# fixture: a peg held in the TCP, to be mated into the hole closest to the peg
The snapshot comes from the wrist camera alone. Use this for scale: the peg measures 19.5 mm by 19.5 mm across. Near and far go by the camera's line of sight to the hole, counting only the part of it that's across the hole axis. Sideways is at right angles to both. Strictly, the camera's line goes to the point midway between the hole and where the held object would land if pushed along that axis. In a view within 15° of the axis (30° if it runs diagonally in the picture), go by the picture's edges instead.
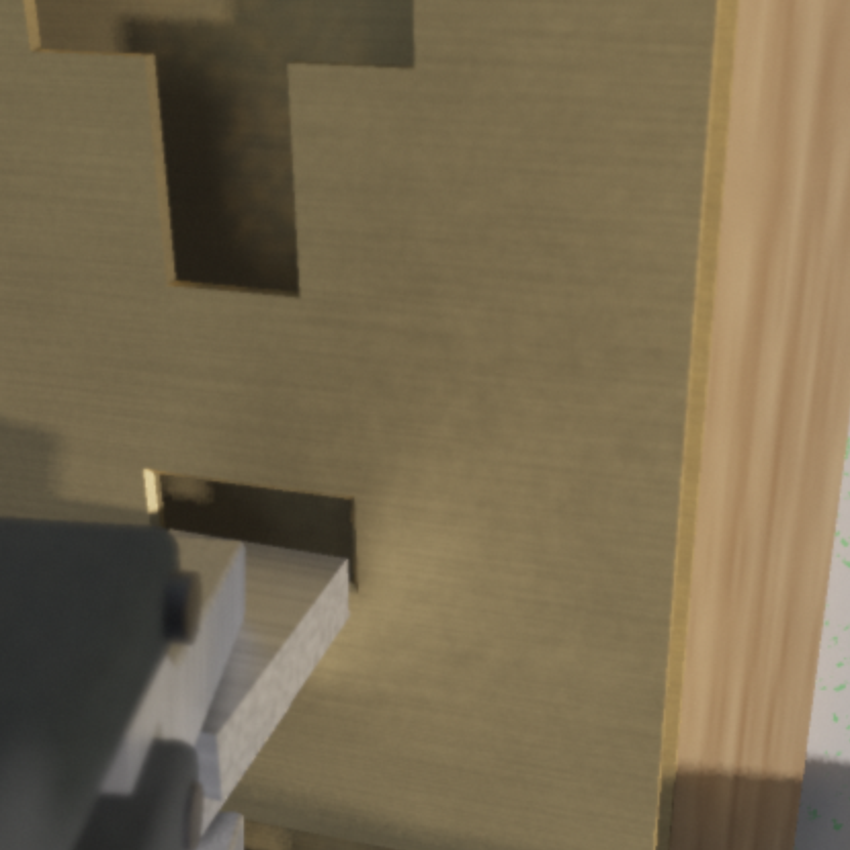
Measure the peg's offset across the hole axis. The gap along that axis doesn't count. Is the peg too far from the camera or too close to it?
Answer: Too far from the camera, by 1 mm.
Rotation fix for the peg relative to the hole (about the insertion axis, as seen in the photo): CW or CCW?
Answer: CCW
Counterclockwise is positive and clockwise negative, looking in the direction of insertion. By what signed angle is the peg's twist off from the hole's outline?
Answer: -2°
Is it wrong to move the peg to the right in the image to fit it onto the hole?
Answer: Yes
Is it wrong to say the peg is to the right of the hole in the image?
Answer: No
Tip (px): (262, 624)
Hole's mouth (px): (254, 583)
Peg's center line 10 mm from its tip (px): (221, 676)
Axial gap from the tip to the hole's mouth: 2 mm
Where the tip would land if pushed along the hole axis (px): (272, 613)
